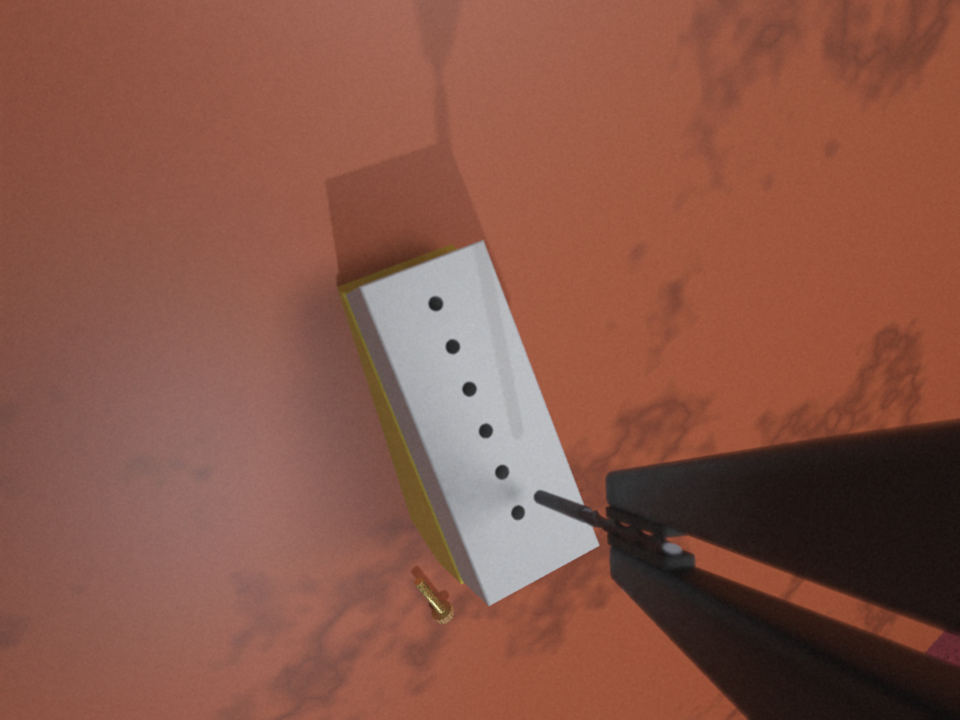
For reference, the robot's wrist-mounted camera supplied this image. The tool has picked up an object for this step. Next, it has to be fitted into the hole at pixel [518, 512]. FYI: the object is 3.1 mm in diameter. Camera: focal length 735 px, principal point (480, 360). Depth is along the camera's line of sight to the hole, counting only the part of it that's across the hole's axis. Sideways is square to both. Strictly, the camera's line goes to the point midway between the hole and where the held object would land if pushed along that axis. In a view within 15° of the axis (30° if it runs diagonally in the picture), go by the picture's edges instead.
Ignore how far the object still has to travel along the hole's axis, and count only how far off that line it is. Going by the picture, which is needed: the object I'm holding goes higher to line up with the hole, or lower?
lower
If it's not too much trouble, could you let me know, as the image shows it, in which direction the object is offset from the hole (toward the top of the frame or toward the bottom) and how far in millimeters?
Toward the top of the frame, 5.3 mm
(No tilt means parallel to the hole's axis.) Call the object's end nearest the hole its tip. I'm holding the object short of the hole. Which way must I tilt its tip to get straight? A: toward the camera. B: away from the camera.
A
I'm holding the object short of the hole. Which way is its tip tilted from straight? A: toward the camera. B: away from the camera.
B
